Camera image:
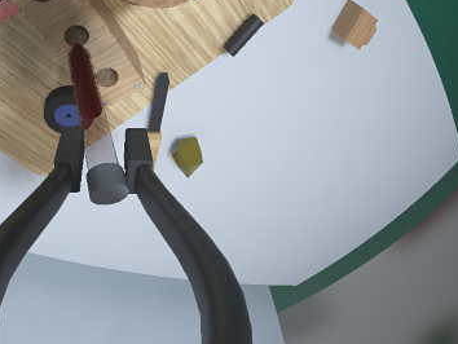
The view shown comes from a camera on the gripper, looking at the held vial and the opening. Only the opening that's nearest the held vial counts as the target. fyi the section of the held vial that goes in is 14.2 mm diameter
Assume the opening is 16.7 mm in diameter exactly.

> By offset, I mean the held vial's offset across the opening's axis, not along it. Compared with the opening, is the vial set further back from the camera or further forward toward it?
Further back
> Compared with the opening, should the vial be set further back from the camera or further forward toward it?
Further forward
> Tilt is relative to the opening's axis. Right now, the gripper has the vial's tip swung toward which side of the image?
Left
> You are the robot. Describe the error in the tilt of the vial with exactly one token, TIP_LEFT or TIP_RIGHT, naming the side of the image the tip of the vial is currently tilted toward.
TIP_LEFT
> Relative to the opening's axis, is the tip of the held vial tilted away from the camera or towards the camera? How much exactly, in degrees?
6° towards
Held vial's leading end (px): (76, 45)
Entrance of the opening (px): (76, 36)
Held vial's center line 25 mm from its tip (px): (81, 67)
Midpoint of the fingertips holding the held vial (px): (104, 142)
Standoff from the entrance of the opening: 4.3 mm
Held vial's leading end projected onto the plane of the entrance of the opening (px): (76, 42)
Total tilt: 10°
